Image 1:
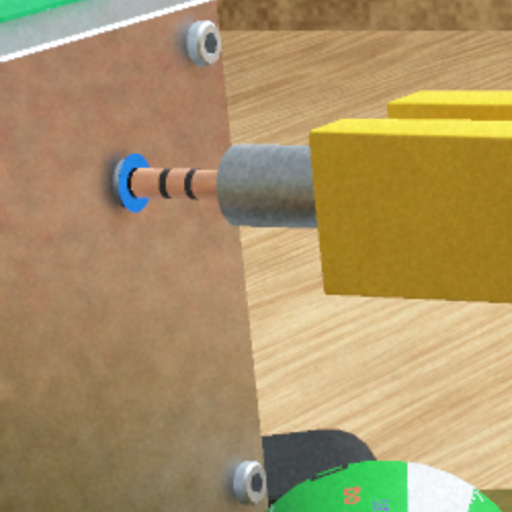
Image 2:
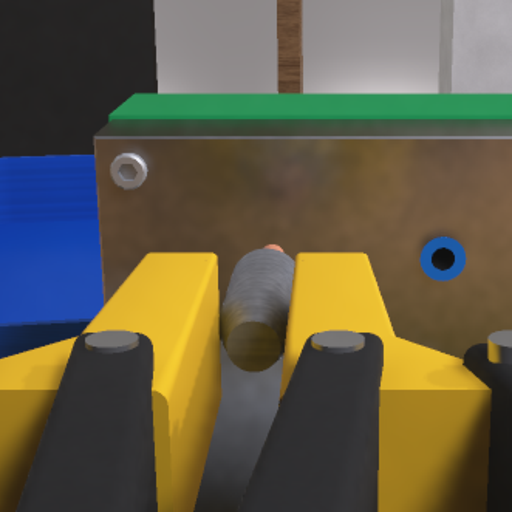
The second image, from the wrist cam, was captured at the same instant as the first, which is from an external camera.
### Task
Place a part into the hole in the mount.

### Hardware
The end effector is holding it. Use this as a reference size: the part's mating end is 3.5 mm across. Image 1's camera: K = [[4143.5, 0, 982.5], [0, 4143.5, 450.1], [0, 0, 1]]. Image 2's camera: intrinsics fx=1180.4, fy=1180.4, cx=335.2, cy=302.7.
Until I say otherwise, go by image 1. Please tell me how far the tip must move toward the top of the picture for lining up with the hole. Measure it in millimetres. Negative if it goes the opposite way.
0.0

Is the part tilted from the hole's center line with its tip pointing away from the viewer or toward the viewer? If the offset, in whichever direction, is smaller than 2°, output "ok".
ok

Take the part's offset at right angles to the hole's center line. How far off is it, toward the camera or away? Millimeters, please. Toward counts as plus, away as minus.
+27.3 mm

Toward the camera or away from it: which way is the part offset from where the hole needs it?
Toward
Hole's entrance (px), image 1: (135, 182)
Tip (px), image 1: (136, 182)
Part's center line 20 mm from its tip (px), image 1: (283, 186)
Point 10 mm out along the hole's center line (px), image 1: (203, 184)
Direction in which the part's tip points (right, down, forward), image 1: [-0.93, -0.04, 0.37]
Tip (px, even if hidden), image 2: (272, 254)
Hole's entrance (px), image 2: (443, 259)
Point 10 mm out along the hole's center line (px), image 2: (448, 276)
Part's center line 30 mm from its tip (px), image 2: (259, 320)
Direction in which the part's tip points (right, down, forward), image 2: [0.00, -0.31, 0.95]
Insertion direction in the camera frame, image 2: [0.00, -0.30, 0.95]
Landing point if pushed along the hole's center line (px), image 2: (278, 225)
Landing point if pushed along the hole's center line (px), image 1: (7, 180)
